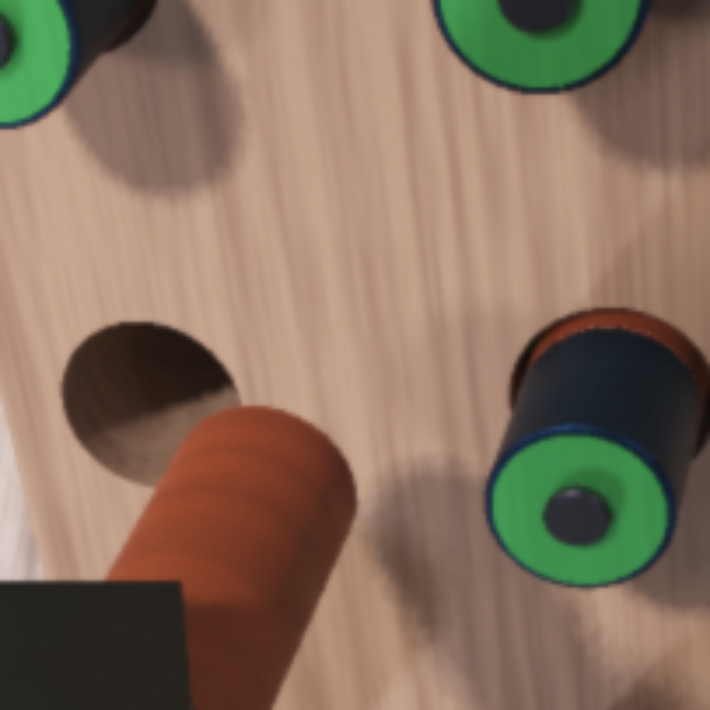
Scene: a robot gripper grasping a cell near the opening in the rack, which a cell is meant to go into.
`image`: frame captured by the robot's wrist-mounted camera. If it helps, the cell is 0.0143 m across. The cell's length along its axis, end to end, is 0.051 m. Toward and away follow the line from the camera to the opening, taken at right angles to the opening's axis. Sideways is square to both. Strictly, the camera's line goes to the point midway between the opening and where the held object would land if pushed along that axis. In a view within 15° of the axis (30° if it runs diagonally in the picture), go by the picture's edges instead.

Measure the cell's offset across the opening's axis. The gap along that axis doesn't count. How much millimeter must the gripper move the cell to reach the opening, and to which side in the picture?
11.2 mm to the left

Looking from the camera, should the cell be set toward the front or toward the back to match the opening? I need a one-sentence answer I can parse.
It should be set toward the back.
